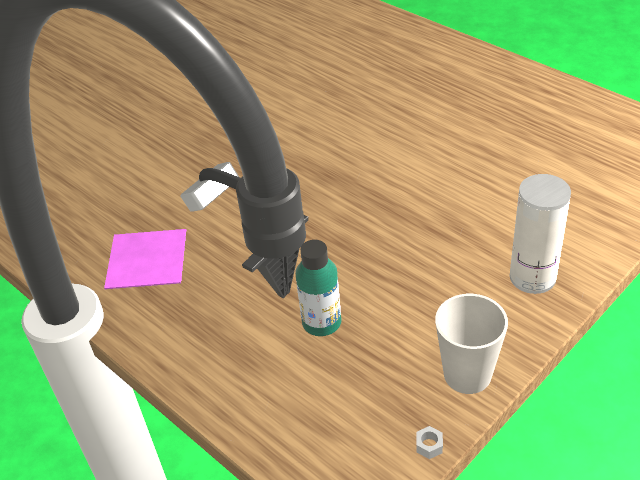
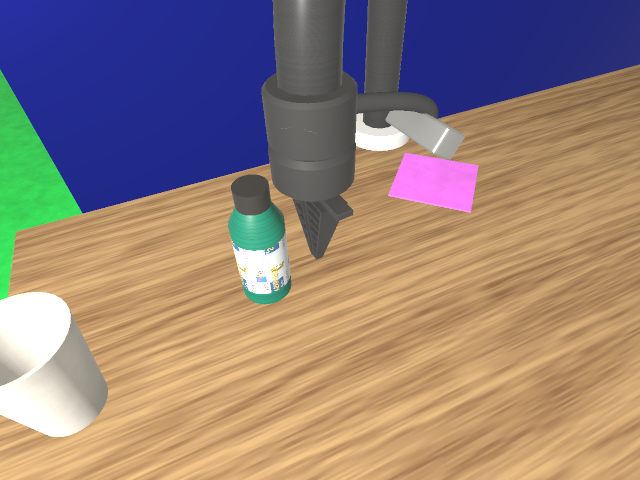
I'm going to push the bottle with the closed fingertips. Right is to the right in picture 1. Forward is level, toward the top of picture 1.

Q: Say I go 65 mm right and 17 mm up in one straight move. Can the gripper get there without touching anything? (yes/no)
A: no
